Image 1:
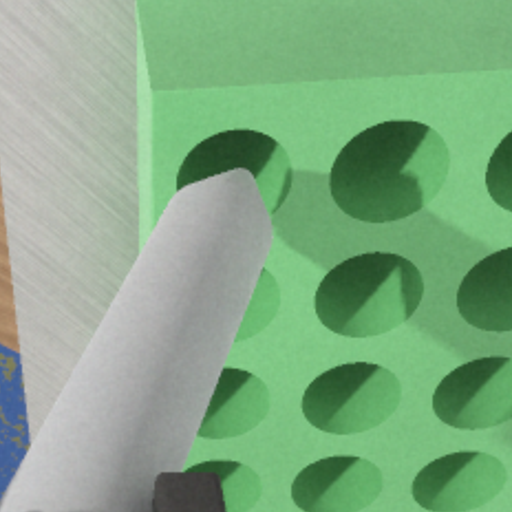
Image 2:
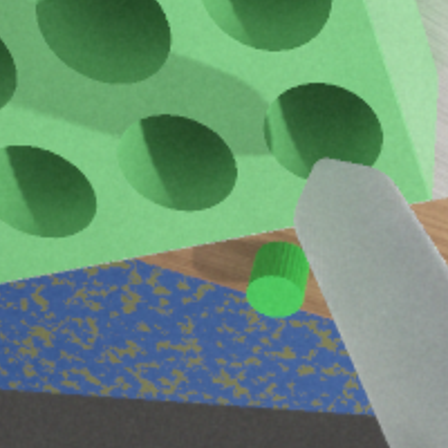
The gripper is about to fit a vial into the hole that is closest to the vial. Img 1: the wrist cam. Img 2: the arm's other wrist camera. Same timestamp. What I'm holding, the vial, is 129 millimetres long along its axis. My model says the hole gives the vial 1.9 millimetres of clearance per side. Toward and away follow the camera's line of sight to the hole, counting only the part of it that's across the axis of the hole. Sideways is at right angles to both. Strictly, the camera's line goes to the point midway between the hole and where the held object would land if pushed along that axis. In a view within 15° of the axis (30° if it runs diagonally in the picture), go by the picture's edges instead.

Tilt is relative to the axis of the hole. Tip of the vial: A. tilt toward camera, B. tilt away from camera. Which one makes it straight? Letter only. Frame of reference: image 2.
A
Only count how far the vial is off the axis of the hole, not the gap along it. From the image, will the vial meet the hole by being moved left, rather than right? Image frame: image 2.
Yes
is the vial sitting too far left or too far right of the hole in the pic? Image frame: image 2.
too far right
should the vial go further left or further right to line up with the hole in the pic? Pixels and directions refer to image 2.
further left
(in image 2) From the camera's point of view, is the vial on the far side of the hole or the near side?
The far side
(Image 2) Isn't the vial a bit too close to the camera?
No
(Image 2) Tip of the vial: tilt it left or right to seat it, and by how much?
Right by 18°
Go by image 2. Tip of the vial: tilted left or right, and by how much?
Left by 18°
